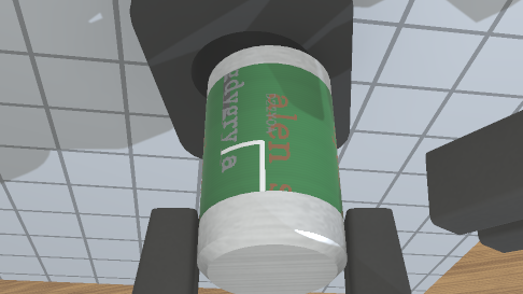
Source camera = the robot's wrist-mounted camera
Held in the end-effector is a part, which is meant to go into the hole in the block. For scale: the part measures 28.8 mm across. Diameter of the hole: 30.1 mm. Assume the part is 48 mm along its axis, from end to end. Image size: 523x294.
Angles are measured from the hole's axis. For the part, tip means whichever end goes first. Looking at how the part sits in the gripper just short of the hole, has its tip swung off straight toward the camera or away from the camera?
Its tip has swung 2° away from the camera.
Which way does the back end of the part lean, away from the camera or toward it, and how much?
Toward the camera, 2 degrees.
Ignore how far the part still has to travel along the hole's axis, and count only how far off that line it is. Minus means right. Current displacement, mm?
-3.7 mm
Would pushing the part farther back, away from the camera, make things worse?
No
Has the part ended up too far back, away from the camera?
No
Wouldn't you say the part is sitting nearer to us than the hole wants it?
Yes
